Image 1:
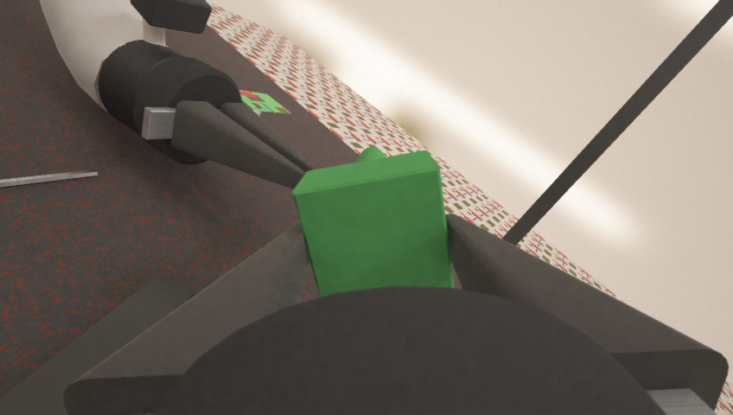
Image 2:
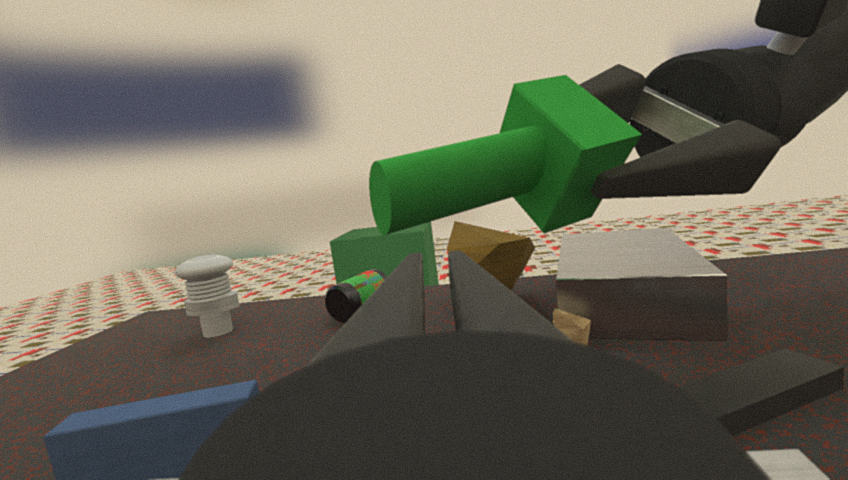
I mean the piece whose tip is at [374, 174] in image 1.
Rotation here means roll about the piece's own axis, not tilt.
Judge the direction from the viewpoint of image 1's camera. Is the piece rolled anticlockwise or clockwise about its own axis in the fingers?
anticlockwise
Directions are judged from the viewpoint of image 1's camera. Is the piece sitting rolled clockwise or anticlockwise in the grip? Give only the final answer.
anticlockwise
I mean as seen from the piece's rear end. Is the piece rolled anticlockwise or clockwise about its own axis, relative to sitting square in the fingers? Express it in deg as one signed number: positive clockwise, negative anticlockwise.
-7
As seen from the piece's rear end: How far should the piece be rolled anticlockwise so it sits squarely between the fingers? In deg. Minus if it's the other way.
-7
